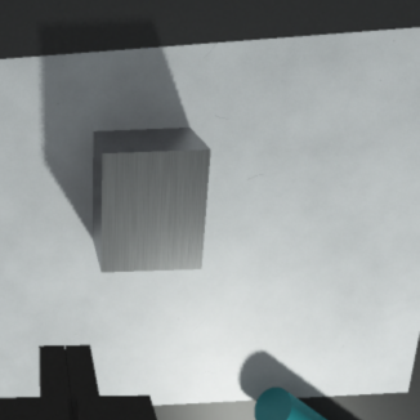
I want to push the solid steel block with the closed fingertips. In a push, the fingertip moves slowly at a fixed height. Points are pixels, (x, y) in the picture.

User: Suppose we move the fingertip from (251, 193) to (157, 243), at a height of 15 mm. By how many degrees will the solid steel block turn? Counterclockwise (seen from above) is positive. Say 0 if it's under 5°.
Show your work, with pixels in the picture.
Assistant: In the picture, it goes mostly left.
The center of mass is at (146, 198). Projected to the push's height, it's at (144, 194).
The push's line passes below the center of mass.
Pushing left, below the center of mass, turns it clockwise.
Answer: -39
